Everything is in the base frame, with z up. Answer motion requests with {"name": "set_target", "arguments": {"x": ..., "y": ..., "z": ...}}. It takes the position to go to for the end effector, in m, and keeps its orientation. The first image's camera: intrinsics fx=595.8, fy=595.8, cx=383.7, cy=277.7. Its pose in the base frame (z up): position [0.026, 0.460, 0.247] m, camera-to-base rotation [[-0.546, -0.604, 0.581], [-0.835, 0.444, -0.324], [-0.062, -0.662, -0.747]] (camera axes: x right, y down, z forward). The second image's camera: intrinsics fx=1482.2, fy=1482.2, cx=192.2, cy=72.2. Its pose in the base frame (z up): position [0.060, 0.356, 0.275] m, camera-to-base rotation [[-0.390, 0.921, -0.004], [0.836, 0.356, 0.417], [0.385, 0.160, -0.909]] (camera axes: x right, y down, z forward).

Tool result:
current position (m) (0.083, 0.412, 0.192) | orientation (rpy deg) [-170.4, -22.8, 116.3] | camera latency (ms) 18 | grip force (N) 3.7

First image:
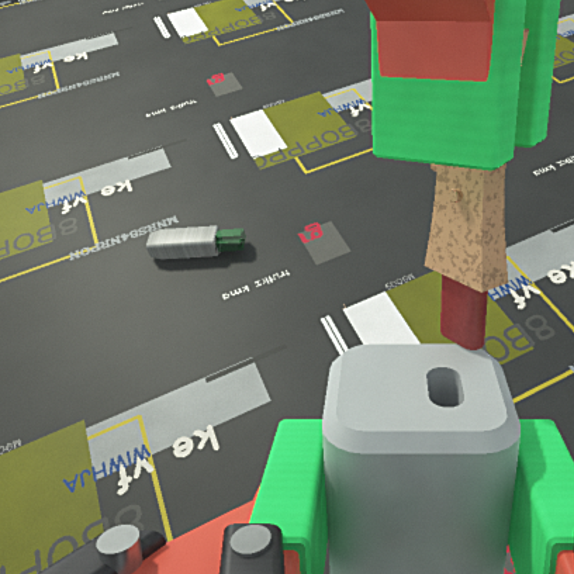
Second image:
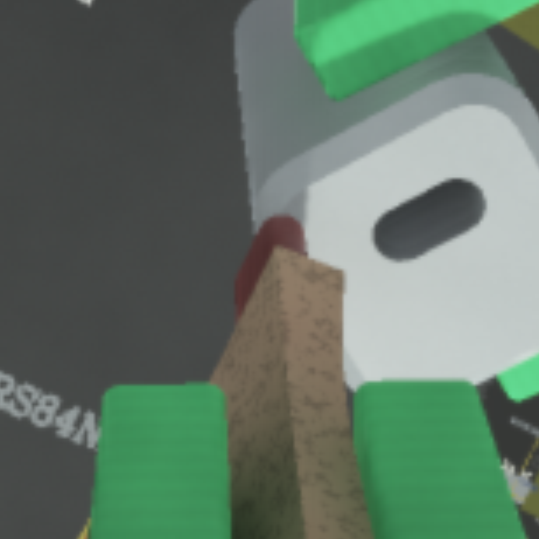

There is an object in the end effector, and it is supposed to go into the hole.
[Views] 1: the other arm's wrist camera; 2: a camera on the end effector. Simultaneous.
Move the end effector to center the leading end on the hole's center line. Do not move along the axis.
{"name": "set_target", "arguments": {"x": 0.075, "y": 0.422, "z": 0.198}}
